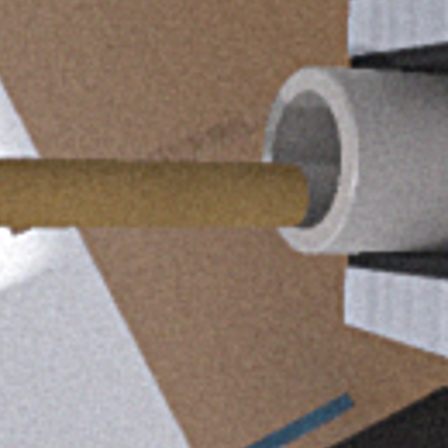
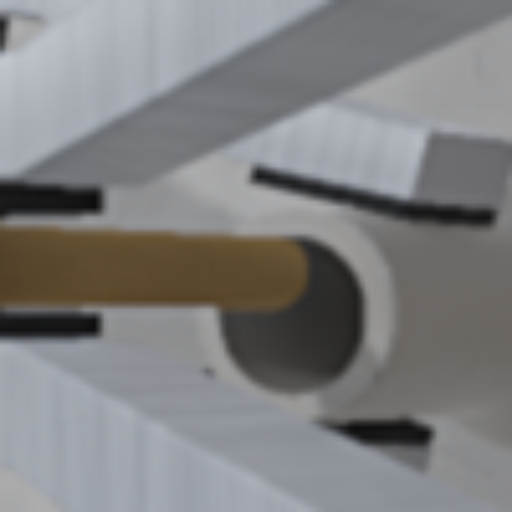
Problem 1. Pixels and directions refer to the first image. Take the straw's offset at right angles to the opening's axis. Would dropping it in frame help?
No

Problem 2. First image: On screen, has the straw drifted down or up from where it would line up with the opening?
Down

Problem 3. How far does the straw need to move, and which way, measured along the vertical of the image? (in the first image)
4 mm toward the top

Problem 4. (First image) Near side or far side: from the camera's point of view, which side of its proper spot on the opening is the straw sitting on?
Near side
